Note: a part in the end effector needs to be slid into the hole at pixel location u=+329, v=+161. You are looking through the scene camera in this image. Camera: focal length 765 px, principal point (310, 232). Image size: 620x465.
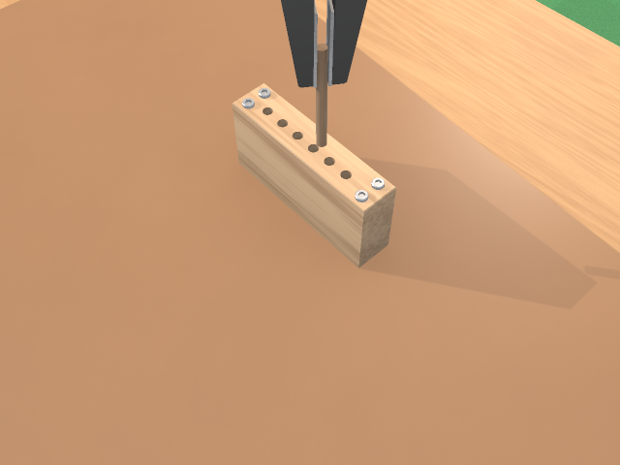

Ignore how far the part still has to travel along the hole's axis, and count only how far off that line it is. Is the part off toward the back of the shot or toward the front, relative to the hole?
Toward the front

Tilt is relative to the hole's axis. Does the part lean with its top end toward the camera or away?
away

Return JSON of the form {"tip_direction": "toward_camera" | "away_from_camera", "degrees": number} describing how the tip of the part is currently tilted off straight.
{"tip_direction": "toward_camera", "degrees": 5}

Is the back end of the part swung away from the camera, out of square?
Yes

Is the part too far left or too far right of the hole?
left

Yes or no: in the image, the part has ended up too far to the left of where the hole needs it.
Yes

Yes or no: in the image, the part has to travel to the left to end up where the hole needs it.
No
